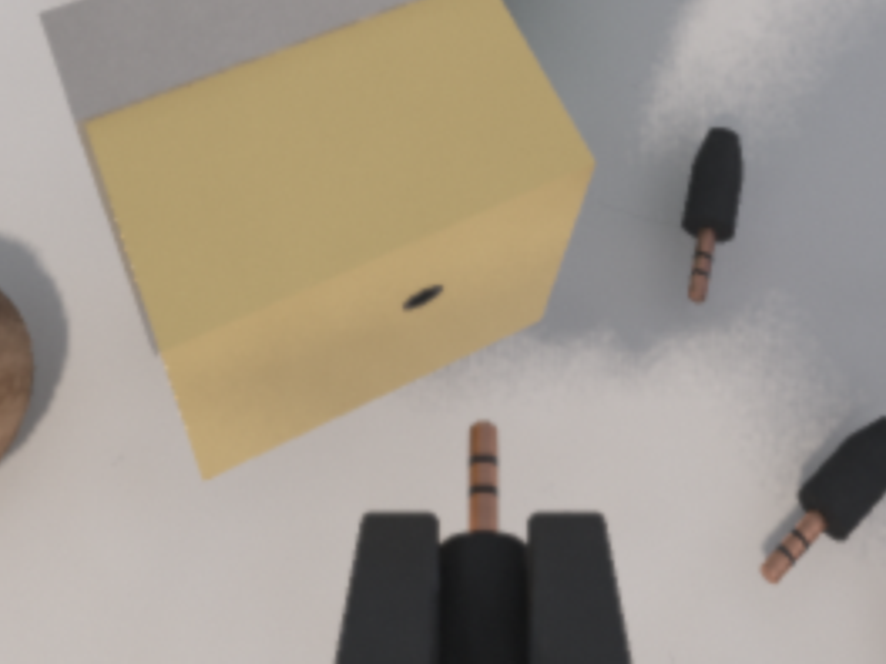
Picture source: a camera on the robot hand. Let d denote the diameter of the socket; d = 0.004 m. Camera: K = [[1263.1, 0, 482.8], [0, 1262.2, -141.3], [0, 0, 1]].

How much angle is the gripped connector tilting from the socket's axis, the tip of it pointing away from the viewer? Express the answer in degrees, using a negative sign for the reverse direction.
15

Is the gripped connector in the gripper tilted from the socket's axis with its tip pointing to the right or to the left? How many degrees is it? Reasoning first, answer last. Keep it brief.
Tip at (483, 425)
20 mm back along its center line: (483, 604)
If it were straight, that would be at (560, 592)
The difference has a component of 75.4 px to the left
At about 9.11 px/mm, that's 75.4 / 9.11 = 8.3 mm
Its back end leans asin(8.3 / 20) = 25° that way, so its tip points to the right
Answer: Right, 25°

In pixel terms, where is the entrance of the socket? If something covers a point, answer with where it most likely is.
(422, 297)

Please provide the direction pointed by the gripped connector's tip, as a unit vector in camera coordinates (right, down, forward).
[0.00, -0.66, 0.75]

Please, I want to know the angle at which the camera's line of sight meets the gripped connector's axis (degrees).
66°

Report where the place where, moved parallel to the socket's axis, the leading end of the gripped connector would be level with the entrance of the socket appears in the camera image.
(423, 295)
